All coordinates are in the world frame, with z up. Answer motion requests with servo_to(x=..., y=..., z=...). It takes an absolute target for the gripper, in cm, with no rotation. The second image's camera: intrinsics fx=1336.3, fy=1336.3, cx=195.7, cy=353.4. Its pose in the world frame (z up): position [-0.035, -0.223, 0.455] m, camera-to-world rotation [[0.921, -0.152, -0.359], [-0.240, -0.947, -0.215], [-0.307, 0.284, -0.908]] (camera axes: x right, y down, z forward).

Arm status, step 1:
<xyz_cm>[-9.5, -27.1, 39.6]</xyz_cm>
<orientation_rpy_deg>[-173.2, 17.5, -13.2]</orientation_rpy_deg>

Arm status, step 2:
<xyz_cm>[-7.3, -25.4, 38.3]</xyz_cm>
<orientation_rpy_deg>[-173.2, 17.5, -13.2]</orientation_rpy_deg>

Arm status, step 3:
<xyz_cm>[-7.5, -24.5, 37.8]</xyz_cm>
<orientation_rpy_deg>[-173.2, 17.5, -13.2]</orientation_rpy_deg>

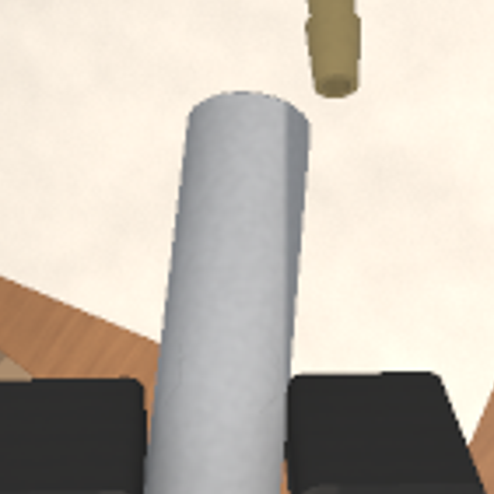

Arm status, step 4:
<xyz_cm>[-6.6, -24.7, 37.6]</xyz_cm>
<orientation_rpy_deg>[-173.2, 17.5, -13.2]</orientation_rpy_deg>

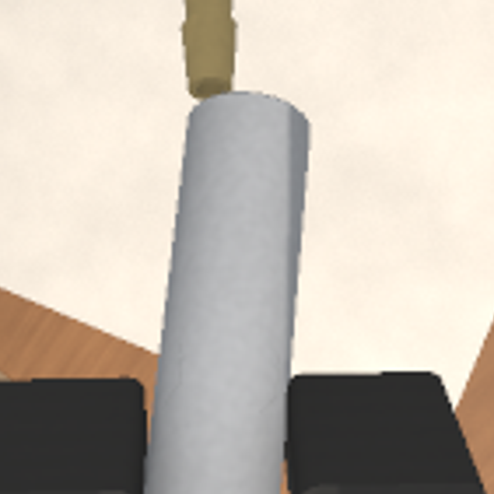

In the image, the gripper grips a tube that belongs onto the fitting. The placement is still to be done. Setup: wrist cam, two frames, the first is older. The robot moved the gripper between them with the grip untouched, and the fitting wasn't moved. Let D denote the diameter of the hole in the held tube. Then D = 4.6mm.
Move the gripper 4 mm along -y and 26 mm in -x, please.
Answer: servo_to(x=-9.2, y=-25.1, z=37.6)
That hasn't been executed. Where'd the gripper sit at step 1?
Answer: [-9.5, -27.1, 39.6]
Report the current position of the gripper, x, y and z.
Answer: [-6.6, -24.7, 37.6]
